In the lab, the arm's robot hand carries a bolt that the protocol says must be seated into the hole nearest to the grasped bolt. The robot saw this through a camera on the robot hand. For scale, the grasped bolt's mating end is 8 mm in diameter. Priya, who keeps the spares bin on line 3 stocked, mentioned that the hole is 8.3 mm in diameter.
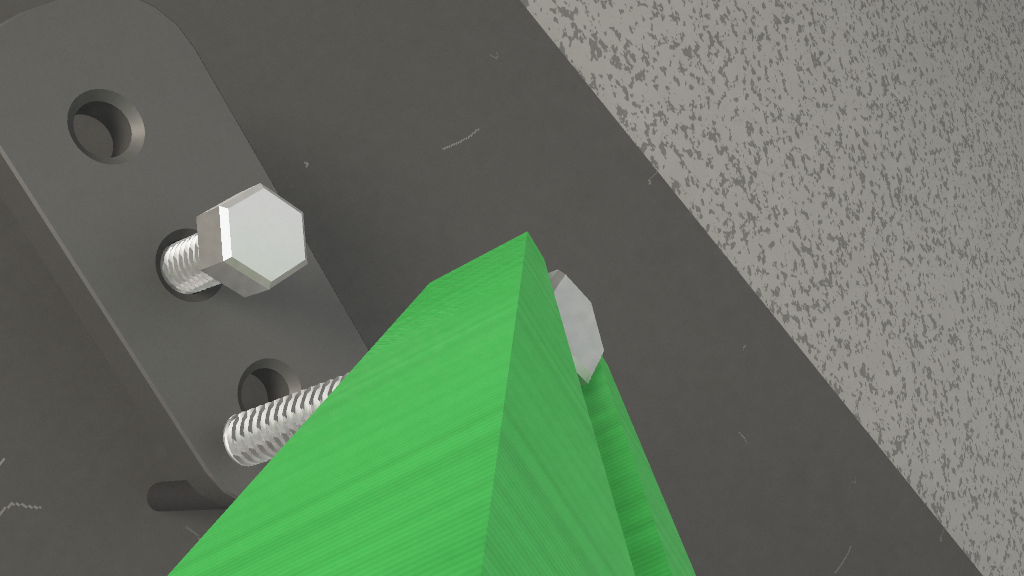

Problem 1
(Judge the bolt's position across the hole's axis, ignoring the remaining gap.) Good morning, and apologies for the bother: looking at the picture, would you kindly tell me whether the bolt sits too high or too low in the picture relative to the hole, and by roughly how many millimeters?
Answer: Too low, by 6 mm
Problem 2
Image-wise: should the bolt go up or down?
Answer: Up
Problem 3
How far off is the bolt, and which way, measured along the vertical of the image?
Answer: 6 mm toward the bottom
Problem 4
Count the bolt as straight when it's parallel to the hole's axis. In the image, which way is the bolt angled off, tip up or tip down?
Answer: Tip down
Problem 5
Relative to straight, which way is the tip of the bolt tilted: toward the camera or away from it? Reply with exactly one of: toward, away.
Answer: toward
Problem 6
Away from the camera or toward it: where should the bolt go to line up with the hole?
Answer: Away from it
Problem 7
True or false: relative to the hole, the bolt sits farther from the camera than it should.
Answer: False
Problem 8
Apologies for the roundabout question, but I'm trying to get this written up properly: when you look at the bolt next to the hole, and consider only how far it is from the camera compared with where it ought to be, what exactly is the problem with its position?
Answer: It's too close to the camera
